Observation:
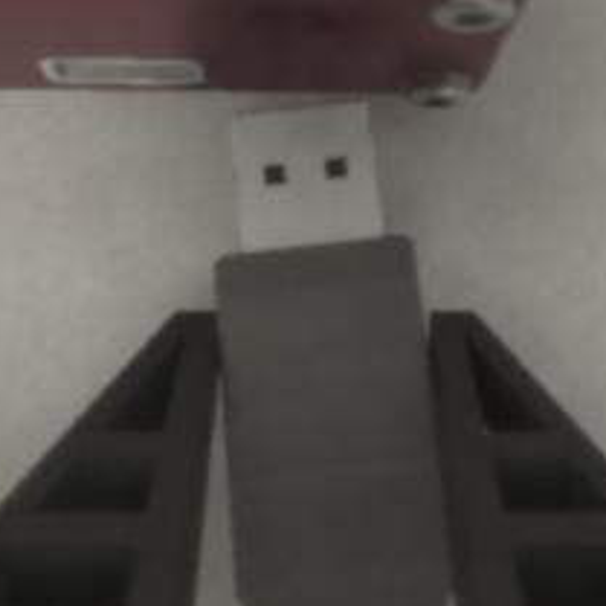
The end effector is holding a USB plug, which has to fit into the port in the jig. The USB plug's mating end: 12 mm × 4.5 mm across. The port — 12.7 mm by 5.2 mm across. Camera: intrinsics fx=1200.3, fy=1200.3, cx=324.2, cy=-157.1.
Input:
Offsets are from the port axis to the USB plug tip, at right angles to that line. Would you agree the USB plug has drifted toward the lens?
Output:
Yes

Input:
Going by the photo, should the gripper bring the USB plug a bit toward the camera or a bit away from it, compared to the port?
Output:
A bit away from the camera, 4 mm.

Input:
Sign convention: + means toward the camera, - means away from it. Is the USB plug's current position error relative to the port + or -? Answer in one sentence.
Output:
The error is +.

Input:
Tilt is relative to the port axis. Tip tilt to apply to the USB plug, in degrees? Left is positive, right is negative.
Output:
-6°

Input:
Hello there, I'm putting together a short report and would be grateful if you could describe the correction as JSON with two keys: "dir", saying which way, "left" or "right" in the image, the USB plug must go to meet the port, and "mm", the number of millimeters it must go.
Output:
{"dir": "left", "mm": 16}

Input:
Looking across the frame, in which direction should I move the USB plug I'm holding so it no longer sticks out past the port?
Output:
To the left.

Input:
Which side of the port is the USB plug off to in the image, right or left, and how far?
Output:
Right, 16 mm
